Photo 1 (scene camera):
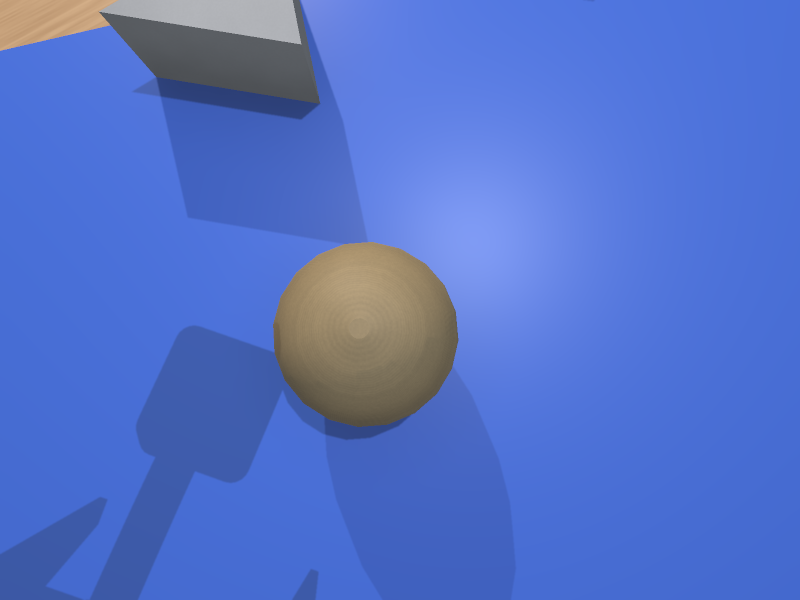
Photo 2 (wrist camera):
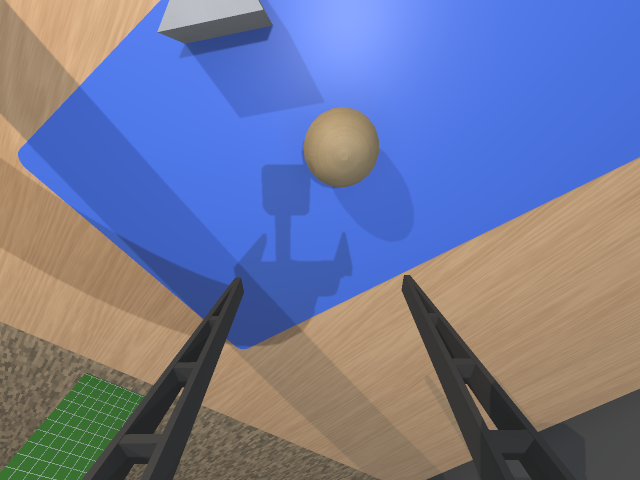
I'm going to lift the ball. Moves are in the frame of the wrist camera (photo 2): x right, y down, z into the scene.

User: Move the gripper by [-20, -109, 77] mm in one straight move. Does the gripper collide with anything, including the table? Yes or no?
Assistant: Yes

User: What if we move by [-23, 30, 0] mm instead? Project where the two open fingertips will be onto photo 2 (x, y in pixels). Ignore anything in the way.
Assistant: [196, 345] and [356, 343]

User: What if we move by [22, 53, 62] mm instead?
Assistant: [297, 341] and [405, 340]

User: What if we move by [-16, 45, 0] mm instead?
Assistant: [211, 375] and [371, 373]

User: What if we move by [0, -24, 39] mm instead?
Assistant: [260, 237] and [383, 235]
